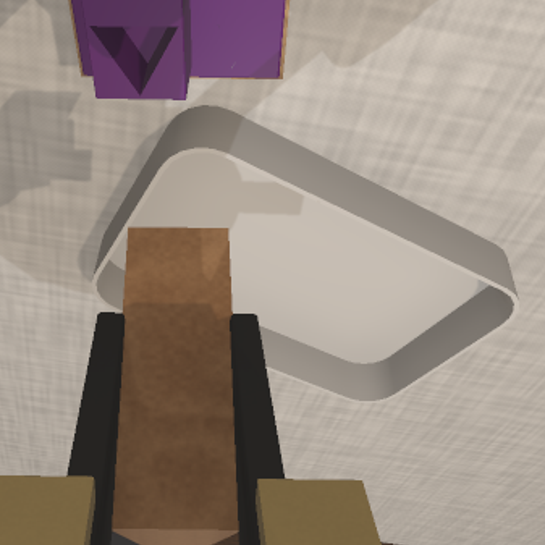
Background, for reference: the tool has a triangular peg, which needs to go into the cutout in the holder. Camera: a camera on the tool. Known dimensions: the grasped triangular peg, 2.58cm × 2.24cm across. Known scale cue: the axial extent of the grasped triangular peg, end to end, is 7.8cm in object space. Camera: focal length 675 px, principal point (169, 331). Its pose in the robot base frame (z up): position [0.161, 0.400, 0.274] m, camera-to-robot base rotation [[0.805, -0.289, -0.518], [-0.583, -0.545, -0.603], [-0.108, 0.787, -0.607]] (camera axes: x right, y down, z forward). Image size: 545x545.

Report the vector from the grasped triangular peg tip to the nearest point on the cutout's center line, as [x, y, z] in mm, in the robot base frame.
[-17.3, 16.4, 0.0]
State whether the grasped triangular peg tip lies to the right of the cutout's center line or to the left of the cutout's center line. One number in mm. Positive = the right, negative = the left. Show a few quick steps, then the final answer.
Leading end at (178, 246), cutout at (135, 51)
Gap along the axis ≈ 89.3 mm
Pushed straight in, it lands at (203, 63)
Its miss has a component of 69.2 px to the right
Scale that way ≈ 2.9 px/mm
Offset = 69.2 / 2.9 = 23.9 mm
Answer: 23.9
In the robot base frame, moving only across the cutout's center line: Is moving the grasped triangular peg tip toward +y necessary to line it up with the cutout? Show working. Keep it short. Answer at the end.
Move to the right ≈ -23.8 mm, along [0.69, -0.72, 0.00]
Move away from the viewer ≈ 1.2 mm, along [-0.72, -0.69, 0.00]
y: -23.8 × -0.72 + 1.2 × -0.69 = 16.3 mm
Answer: Yes
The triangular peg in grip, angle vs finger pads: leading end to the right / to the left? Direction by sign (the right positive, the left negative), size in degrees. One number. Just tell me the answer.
0
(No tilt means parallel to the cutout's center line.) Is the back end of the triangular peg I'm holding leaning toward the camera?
No.
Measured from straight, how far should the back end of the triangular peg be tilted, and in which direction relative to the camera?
2°, toward the camera
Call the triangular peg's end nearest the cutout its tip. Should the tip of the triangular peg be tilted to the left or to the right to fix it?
The tip should be tilted to the right.
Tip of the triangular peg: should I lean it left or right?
Right.
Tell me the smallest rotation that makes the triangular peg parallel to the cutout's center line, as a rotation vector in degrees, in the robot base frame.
[-6, -2, 0]
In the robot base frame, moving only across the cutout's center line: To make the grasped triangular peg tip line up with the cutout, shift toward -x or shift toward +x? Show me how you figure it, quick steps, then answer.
Move to the right ≈ -23.8 mm, along [0.69, -0.72, 0.00]
Move away from the viewer ≈ 1.2 mm, along [-0.72, -0.69, 0.00]
x: -23.8 × 0.69 + 1.2 × -0.72 = -17.3 mm
Answer: -x
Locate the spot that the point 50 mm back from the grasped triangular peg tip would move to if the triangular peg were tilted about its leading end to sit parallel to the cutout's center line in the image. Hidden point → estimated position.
(155, 407)
